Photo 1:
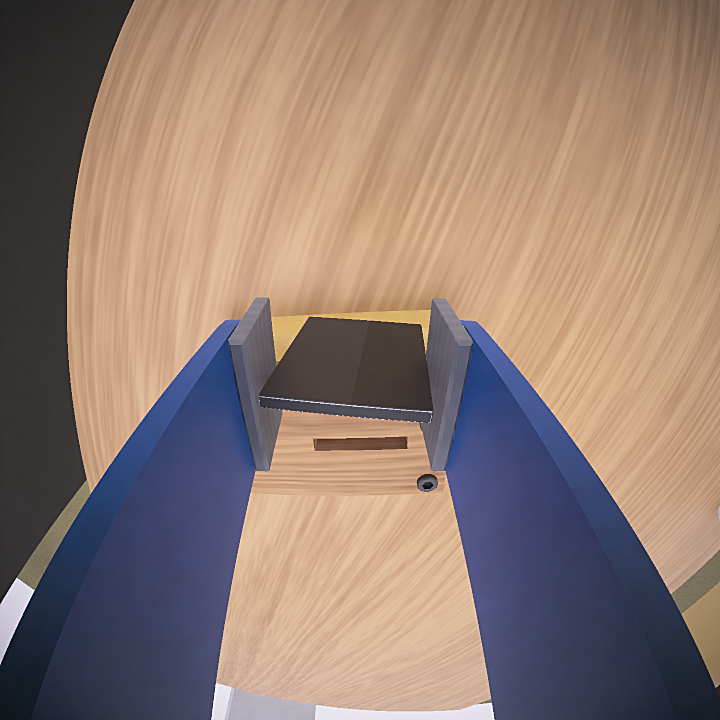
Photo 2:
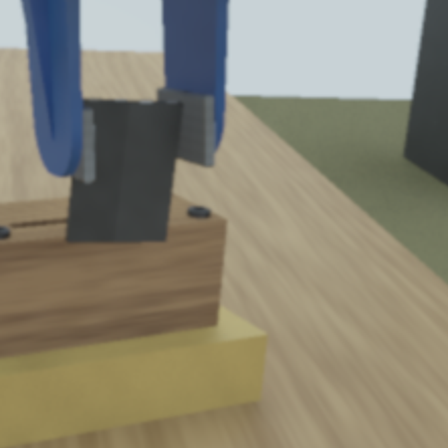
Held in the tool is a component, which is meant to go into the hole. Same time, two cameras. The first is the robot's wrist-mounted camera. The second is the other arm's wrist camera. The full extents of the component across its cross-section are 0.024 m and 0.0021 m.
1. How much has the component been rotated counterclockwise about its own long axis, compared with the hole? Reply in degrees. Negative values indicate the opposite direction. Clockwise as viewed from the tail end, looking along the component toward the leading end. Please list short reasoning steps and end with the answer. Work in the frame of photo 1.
Across its leading end, its midline runs from (309, 320) to (420, 328)
Matched to the hole, that would run from (309, 325) to (421, 323)
So it's rolled about 5° clockwise
=> -5
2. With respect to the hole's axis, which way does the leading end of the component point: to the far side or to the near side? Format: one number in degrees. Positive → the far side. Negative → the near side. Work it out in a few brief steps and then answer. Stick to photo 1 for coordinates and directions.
If it were straight, the component would be seen about 20° from end-on
It's seen about 22° from end-on
Its tail end leans 22 - 20 = 2° to the far side, so its leading end points to the near side
=> -2
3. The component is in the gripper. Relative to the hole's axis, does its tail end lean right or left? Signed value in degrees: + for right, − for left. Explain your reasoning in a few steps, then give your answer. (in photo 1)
Leading end at (364, 324)
30 mm back along its center line: (345, 402)
If it were straight, that would be at (359, 399)
The difference has a component of 14.1 px left
At about 7.24 px/mm, that's 14.1 / 7.24 = 1.9 mm
Its tail end leans asin(1.9 / 30) = 4° that way, so its leading end points right
=> -4
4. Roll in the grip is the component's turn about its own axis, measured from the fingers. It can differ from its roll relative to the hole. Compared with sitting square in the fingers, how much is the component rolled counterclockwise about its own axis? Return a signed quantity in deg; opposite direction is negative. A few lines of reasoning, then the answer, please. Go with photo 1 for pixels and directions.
Across its leading end, its midline runs from (309, 320) to (420, 328)
Square in the fingers, that would run from (309, 321) to (420, 327)
So it's rolled about 1° clockwise
=> -1
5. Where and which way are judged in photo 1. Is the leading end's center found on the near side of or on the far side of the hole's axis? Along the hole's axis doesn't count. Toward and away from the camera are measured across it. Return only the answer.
near side
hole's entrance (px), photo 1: (360, 444)
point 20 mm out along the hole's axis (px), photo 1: (357, 496)
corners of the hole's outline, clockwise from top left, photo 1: (312, 438), (407, 436), (407, 448), (314, 450)
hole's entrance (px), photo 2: (57, 221)
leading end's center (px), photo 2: (116, 241)
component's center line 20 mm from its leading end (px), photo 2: (125, 154)
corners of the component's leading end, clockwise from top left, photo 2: (64, 240), (162, 240), (166, 242), (68, 243)
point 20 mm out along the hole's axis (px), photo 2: (60, 146)
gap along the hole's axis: 6.2 mm
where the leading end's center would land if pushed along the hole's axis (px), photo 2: (114, 267)
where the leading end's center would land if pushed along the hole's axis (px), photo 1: (365, 315)
